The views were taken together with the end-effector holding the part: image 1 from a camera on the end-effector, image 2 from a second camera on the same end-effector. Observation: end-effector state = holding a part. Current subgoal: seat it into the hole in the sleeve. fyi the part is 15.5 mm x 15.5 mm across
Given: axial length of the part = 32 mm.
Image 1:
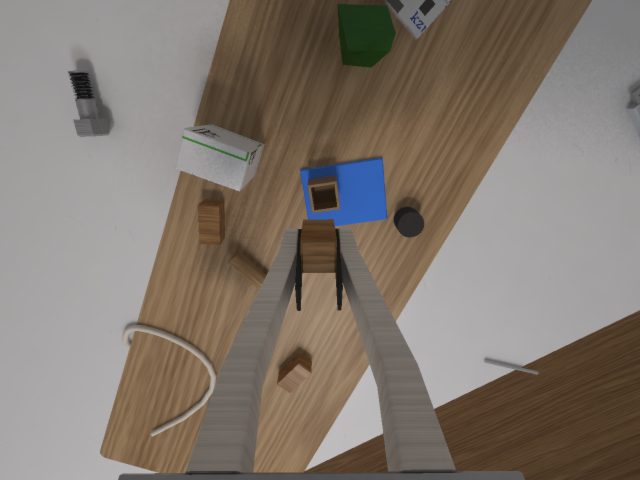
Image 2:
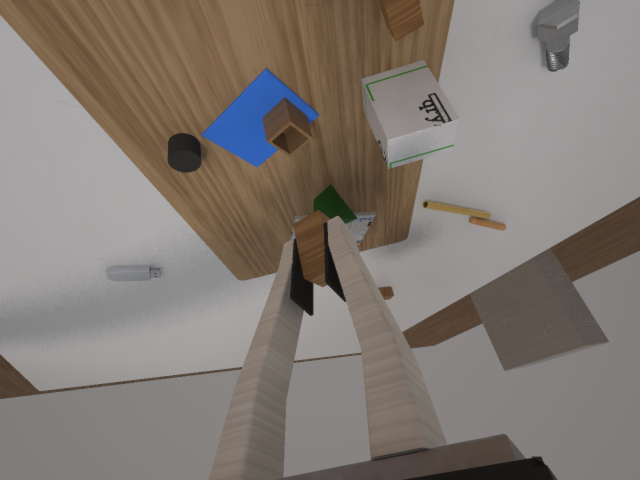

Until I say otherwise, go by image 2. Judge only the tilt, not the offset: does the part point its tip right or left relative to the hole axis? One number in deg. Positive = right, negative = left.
0.0
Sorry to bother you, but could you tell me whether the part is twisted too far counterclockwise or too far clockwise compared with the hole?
Clockwise
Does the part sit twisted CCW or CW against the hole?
It sits twisted 7.9° CW.
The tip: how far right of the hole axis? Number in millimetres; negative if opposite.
2.3
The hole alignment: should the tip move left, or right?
Left
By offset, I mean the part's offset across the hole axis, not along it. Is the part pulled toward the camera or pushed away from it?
pulled
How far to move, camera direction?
4.7 mm away from the camera.
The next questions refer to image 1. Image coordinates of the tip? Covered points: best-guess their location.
(318, 233)
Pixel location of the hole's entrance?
(324, 197)
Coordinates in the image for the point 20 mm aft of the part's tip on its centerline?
(318, 247)
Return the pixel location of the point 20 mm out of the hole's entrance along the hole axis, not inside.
(324, 204)
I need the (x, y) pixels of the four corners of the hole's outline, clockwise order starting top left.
(310, 187), (334, 184), (337, 207), (314, 210)
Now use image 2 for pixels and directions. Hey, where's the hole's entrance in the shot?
(290, 140)
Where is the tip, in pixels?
(313, 221)
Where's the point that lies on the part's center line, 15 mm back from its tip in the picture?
(320, 247)
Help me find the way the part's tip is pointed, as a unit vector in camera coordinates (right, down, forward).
[-0.20, -0.85, 0.49]
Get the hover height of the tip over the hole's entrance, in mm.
63.9 mm
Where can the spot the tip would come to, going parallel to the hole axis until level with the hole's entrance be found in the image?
(292, 133)
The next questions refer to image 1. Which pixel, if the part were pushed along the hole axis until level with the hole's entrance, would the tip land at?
(318, 202)
